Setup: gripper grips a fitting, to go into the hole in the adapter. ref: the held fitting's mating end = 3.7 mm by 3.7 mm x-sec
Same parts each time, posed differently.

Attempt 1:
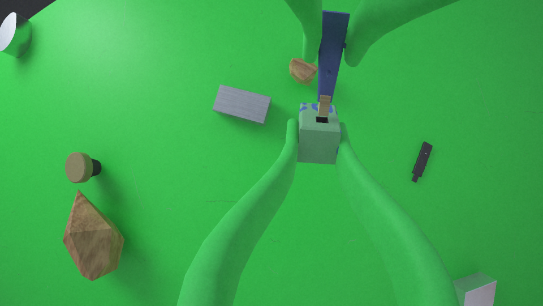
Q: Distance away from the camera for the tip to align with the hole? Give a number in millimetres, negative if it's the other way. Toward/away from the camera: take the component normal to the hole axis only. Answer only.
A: 0
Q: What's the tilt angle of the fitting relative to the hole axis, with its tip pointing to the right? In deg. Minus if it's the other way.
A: 0
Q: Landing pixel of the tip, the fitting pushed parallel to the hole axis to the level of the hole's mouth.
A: (322,119)
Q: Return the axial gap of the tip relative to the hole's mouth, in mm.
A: 3 mm

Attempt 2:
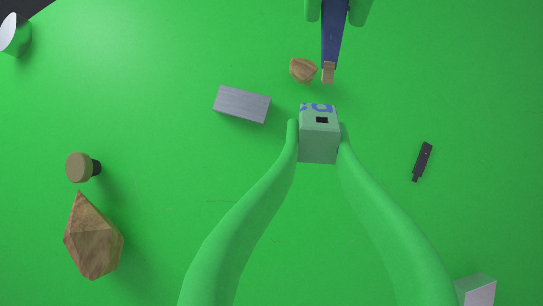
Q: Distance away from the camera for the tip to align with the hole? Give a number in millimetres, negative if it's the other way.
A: 0
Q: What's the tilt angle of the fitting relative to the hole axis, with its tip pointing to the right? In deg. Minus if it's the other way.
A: 0
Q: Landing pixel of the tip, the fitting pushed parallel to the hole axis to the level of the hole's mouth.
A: (322,119)
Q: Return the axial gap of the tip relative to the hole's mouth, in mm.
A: 15 mm

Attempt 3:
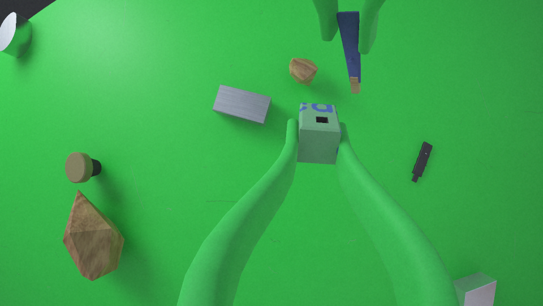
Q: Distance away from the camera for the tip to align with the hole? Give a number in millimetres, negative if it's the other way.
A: -31
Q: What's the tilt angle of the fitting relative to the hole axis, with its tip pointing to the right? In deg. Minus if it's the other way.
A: +13
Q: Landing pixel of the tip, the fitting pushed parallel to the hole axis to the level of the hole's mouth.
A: (355,93)
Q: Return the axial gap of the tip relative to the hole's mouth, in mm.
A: 1 mm

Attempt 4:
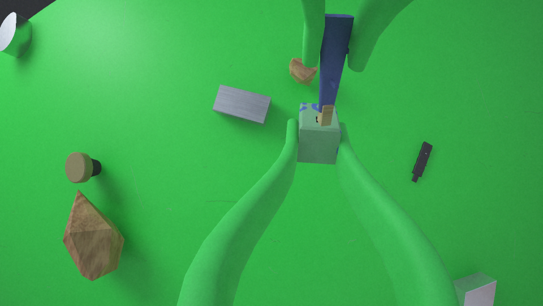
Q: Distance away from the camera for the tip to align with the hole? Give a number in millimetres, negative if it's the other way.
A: +8
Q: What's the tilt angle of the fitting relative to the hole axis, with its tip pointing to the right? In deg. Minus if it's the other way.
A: -1
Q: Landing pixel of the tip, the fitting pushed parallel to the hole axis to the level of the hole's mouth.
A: (322,130)
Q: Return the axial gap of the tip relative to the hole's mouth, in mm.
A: 3 mm

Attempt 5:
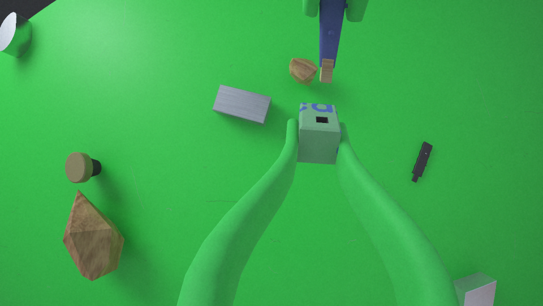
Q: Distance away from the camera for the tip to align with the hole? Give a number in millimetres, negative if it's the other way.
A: +3
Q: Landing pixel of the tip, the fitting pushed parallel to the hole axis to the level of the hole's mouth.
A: (320,123)
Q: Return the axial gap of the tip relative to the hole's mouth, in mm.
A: 17 mm

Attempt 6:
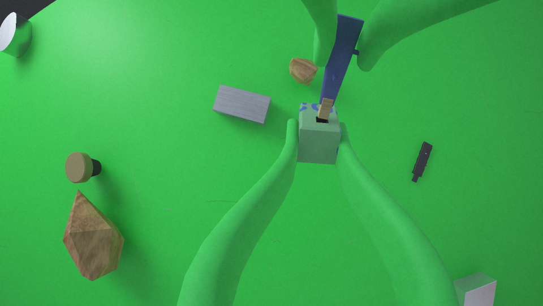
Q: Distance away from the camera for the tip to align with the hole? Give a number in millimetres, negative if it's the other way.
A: +1
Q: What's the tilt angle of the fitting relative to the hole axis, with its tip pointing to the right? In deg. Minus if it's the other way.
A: -7
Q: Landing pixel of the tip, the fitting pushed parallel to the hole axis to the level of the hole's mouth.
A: (322,121)
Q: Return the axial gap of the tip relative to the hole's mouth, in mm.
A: 2 mm

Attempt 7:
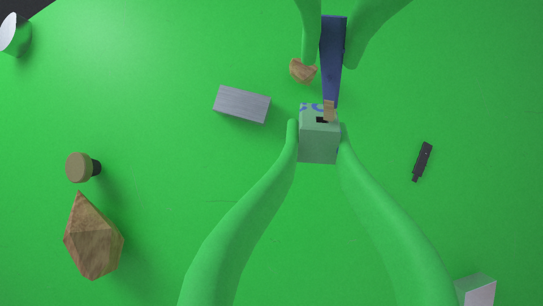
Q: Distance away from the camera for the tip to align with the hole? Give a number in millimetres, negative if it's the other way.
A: +1
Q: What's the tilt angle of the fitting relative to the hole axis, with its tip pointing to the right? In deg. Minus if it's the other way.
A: +5
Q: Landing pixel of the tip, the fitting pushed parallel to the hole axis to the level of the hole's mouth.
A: (329,122)
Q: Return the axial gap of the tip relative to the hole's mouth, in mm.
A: 2 mm

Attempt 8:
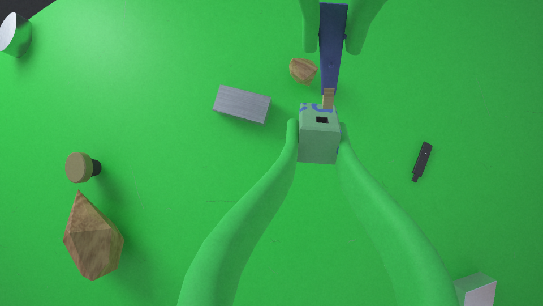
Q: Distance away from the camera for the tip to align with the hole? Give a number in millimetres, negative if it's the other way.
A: -1
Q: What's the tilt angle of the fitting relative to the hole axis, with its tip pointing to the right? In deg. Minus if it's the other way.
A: +3
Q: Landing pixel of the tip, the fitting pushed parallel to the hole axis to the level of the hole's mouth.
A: (325,119)
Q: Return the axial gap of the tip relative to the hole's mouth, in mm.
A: 5 mm
